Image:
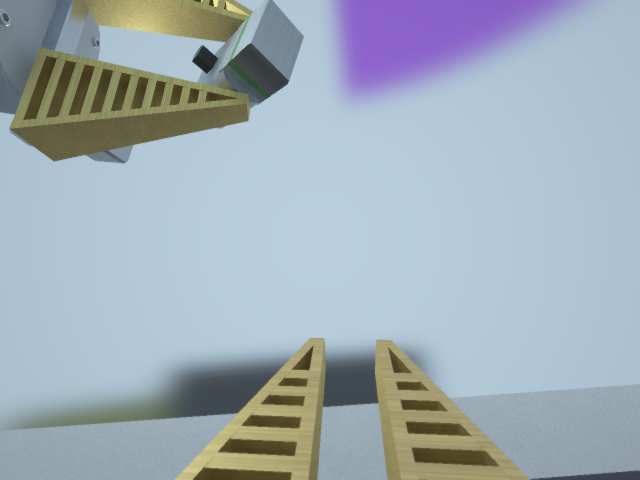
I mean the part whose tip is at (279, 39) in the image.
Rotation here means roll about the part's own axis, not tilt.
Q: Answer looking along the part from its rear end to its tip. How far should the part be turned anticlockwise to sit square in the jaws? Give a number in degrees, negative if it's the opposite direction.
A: -10

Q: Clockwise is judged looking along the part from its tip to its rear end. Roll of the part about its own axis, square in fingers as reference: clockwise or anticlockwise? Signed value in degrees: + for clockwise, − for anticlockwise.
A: 10

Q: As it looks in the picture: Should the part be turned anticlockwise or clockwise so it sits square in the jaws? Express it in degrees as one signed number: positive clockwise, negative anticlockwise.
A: -10
